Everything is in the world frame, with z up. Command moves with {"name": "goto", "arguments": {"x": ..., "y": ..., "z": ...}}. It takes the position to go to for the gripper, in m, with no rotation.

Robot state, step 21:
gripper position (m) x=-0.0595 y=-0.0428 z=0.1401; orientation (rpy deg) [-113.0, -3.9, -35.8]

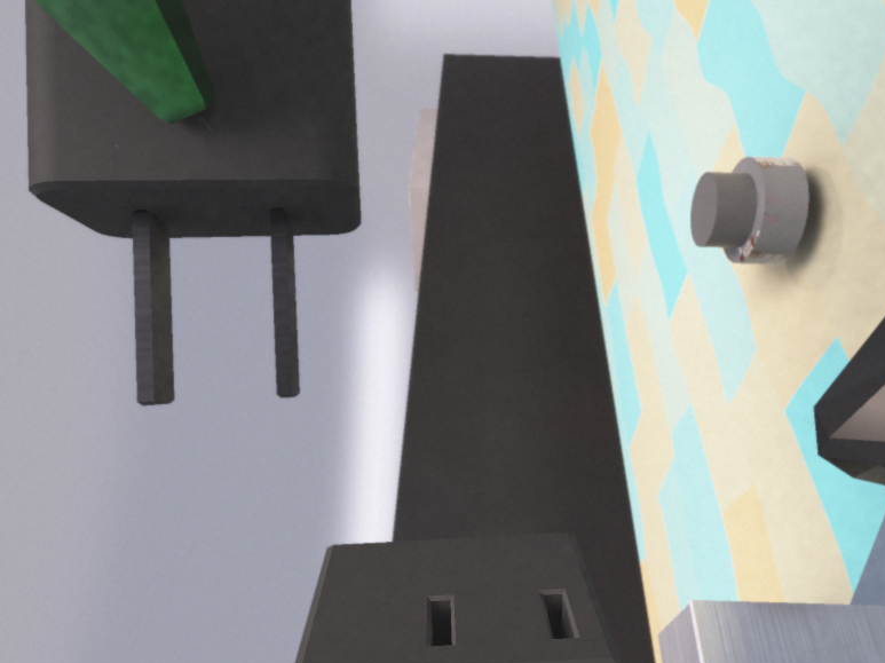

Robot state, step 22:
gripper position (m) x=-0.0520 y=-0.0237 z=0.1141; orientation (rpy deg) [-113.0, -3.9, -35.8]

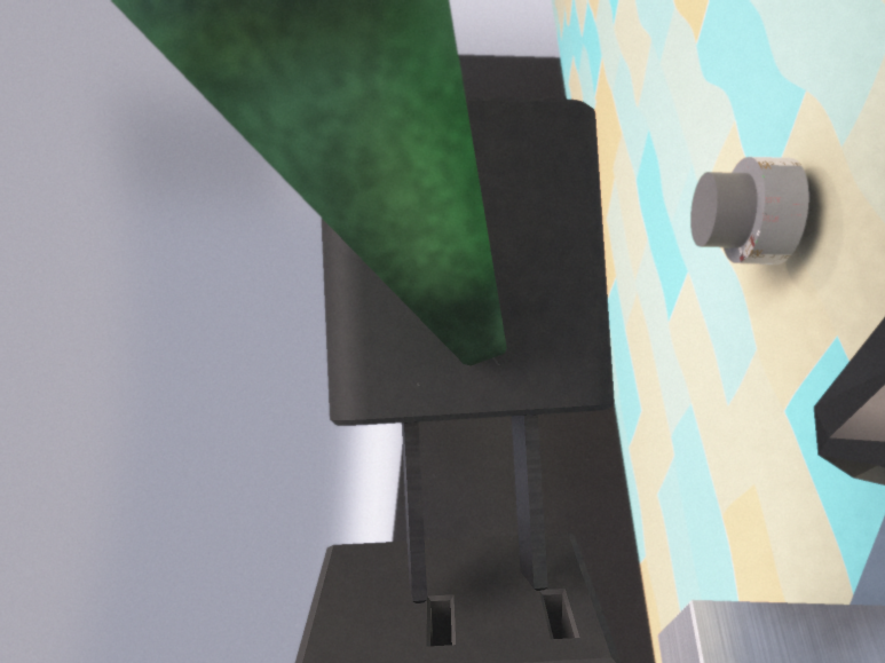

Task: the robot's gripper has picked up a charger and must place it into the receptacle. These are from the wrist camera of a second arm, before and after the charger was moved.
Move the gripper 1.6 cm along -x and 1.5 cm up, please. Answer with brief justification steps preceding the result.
Now at x=-0.0520 y=-0.0237 z=0.1141
Move by x=-0.0160 y=0.0000 z=0.0150
x: -0.0520 - 0.0160 = -0.0680
y: -0.0237 + 0.0000 = -0.0237
z: 0.1141 + 0.0150 = 0.1291
Final answer: {"name": "goto", "arguments": {"x": -0.0680, "y": -0.0237, "z": 0.1291}}
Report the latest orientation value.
[-113.0, -3.9, -35.8]
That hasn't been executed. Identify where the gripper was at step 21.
x=-0.0595 y=-0.0428 z=0.1401
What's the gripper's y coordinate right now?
-0.0237
